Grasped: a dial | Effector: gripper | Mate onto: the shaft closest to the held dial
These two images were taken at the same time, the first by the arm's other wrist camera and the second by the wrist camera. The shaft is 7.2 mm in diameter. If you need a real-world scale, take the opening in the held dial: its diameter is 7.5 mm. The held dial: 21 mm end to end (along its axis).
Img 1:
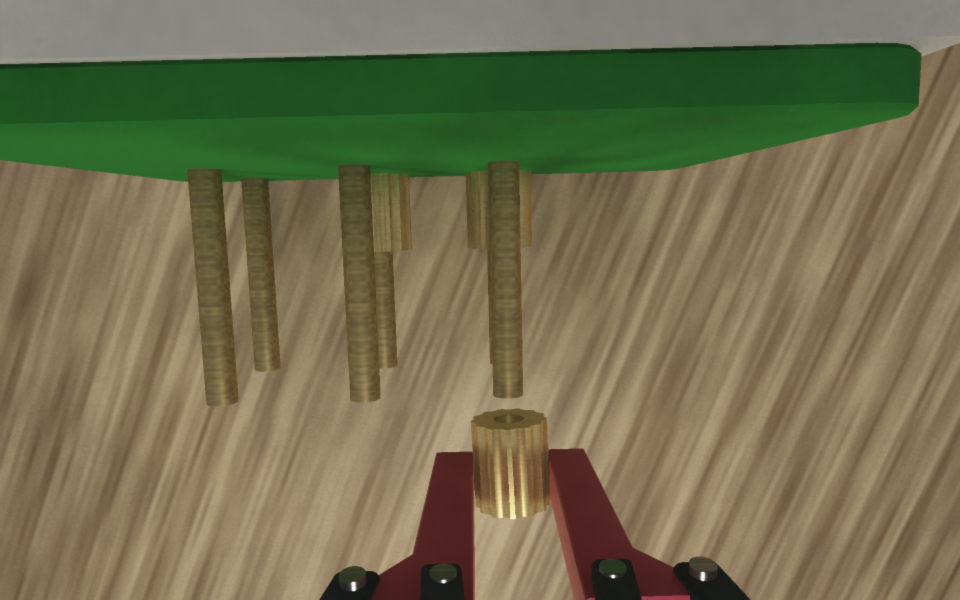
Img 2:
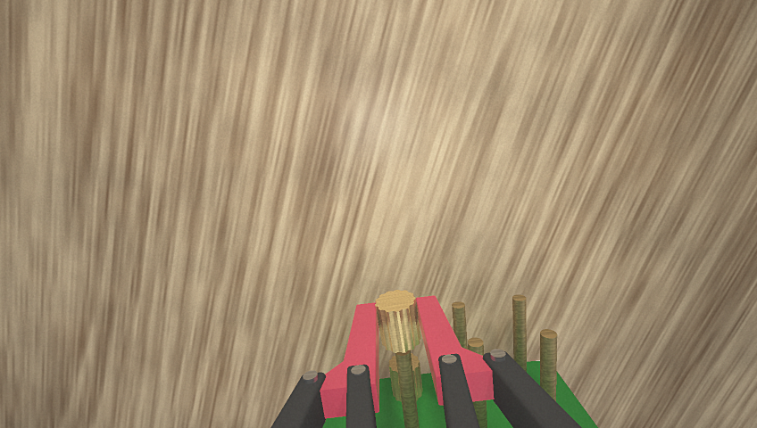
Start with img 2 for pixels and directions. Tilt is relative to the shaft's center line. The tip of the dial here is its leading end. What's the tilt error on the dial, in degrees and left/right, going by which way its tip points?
2° right
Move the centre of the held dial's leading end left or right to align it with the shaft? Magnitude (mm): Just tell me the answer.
0.0 mm
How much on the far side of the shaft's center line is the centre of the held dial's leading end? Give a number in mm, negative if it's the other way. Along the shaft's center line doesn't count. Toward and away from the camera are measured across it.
0.0
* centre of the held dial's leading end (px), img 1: [508, 418]
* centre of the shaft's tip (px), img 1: [508, 394]
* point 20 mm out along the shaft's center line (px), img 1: [509, 473]
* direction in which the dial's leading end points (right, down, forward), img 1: [-0.06, -0.99, -0.09]
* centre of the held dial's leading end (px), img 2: [401, 339]
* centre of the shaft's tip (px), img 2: [402, 350]
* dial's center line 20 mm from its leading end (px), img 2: [395, 302]
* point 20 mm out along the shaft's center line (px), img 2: [398, 313]
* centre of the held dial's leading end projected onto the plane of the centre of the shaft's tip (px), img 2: [402, 350]
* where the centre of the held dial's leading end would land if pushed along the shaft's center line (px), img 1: [508, 394]
